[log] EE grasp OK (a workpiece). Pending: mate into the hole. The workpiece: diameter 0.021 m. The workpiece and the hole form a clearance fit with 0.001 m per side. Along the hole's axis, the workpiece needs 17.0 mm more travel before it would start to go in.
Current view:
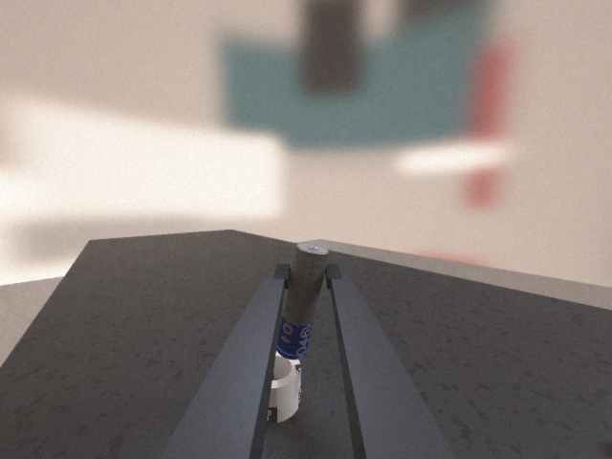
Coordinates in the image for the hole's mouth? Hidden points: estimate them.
(275, 367)
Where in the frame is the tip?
(291, 348)
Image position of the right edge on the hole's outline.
(291, 365)
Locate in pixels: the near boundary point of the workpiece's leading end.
(292, 360)
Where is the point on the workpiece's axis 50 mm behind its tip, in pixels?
(306, 278)
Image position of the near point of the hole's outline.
(275, 380)
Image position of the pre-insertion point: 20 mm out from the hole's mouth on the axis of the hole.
(274, 340)
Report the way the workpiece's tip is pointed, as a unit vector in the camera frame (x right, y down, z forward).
[-0.20, 0.96, 0.18]
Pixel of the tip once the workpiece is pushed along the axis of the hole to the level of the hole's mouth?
(291, 371)
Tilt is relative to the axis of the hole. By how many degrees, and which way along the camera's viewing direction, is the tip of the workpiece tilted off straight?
3° away from the camera
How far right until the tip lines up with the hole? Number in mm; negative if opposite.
-11.0
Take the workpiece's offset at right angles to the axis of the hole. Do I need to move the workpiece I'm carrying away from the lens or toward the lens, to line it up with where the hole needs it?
I need to move it away from the lens.
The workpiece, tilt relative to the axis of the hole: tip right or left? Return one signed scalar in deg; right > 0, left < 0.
-11
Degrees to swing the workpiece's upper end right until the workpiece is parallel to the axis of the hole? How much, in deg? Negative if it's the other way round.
-11
